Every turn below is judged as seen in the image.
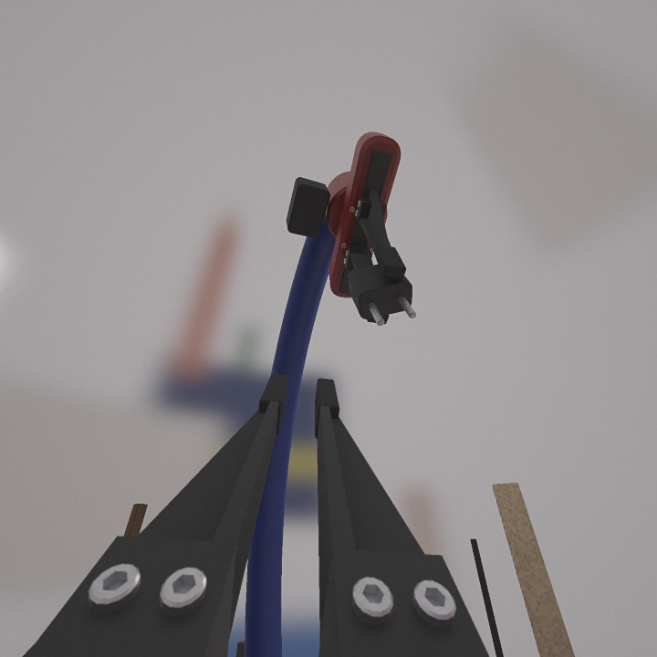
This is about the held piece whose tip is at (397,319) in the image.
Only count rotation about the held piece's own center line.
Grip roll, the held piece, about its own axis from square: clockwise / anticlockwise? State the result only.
anticlockwise
